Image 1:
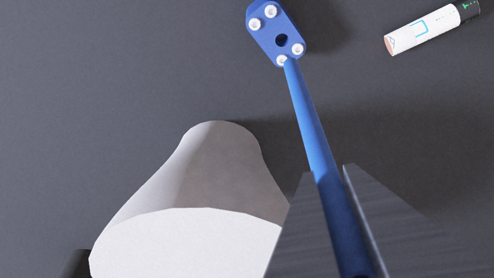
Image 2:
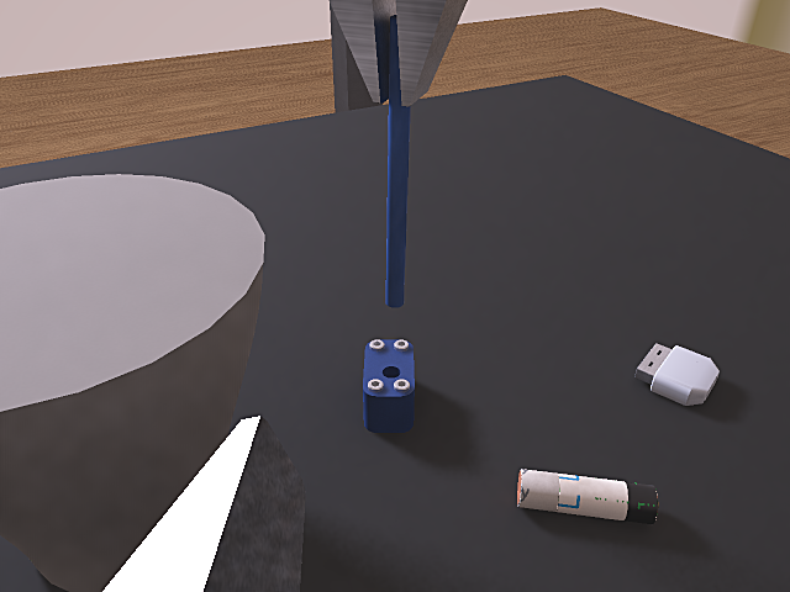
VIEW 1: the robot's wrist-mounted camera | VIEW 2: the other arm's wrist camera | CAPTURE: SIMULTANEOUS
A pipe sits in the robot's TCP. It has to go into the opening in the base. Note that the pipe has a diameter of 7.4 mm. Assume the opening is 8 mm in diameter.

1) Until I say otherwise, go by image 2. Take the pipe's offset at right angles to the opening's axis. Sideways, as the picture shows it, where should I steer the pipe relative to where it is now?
Further left
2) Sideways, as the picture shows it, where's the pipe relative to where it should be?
Too far right
